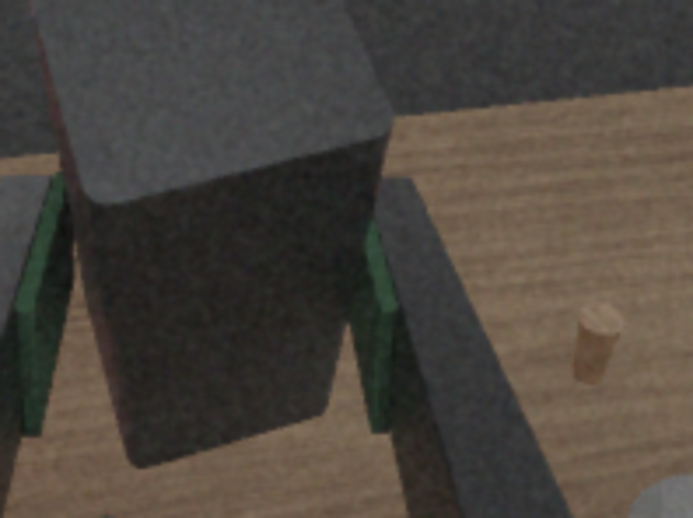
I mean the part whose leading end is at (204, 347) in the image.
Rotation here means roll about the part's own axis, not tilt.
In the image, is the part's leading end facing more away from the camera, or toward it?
away
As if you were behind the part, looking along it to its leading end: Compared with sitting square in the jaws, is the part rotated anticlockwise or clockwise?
anticlockwise
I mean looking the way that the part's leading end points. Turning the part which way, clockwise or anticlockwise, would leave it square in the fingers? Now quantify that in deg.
clockwise, 16.6°
